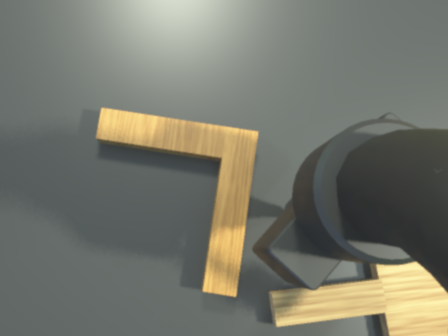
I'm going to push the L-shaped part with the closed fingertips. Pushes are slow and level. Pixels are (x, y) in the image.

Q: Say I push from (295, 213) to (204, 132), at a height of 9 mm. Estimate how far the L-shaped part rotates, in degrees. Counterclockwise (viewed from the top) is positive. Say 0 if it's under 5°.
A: 24
